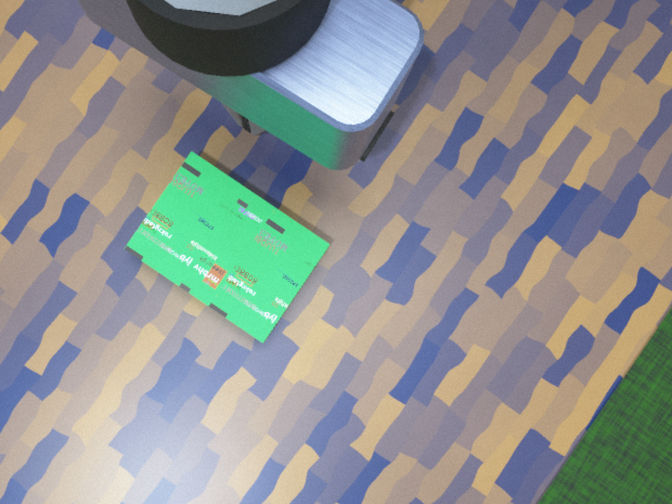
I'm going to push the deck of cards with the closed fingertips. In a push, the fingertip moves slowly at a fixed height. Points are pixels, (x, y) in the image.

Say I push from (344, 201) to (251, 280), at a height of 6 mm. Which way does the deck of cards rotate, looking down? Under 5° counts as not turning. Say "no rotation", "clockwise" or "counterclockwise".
clockwise
